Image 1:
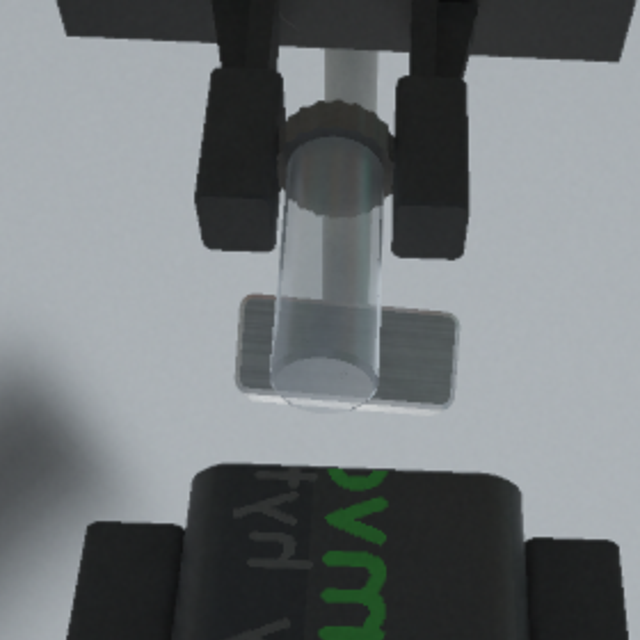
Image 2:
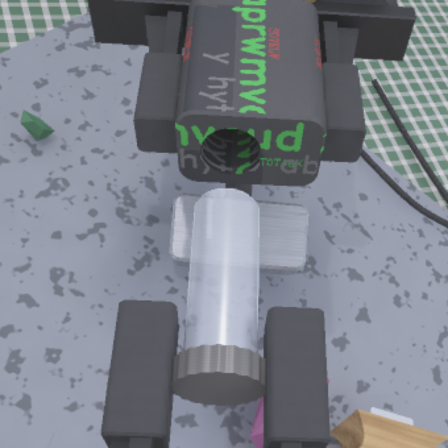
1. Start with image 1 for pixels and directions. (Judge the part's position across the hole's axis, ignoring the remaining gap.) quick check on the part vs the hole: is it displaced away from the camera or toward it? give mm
away from the camera, 5.9 mm
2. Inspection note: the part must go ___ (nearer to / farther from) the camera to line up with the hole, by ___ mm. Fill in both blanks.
Nearer to, 5.9 mm
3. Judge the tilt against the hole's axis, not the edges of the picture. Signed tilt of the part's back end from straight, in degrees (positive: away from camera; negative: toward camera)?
-3°
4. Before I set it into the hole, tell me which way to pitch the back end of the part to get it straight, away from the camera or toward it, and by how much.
Away from the camera by 3°
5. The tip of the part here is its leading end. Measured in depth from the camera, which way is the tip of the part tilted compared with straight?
Away from the camera
